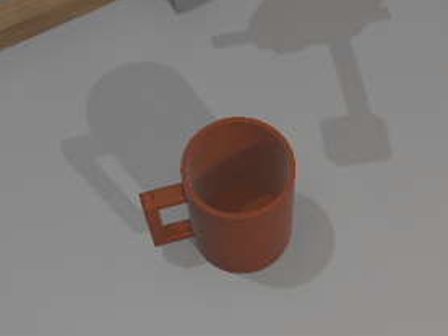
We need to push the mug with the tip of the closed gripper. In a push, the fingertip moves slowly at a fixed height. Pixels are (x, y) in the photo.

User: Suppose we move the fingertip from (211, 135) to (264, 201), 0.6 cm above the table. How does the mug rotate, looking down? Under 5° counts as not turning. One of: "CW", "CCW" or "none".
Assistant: CW
